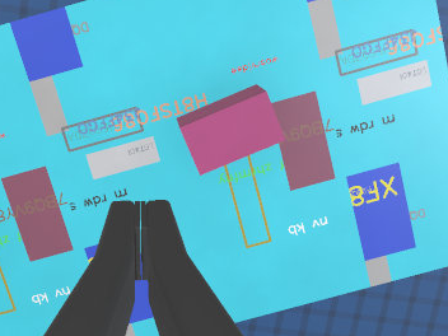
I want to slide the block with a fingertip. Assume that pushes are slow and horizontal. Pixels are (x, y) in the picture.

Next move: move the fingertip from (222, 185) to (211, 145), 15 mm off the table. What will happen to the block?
It slides, and turns clockwise by about 25° (seen from above).
